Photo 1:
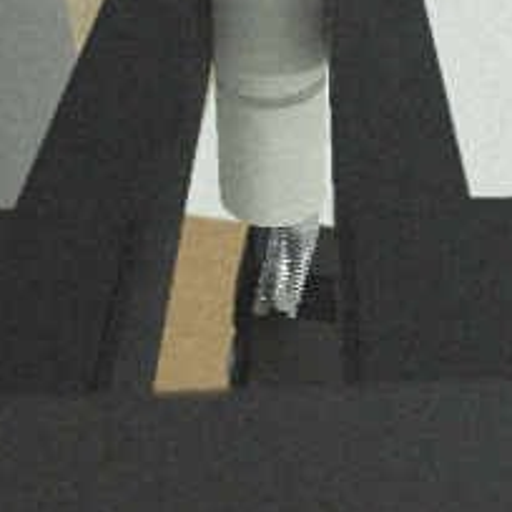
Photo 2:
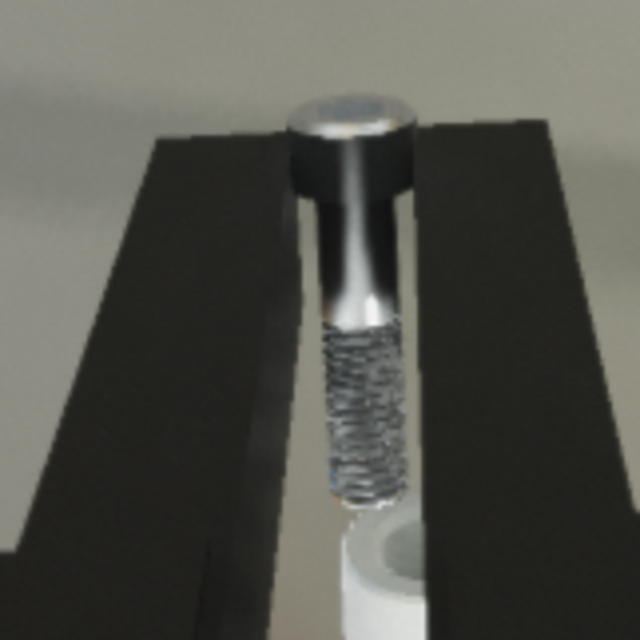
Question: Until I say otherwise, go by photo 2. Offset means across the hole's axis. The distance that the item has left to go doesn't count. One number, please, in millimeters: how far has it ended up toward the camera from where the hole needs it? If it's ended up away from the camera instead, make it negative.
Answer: +3.0 mm
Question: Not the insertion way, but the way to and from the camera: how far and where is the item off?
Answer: 3.0 mm too close to the camera
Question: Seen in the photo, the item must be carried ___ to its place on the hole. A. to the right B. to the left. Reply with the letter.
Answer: A
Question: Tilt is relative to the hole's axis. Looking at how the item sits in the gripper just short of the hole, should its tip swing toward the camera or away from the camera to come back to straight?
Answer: Its tip should swing 11.9° away from the camera.
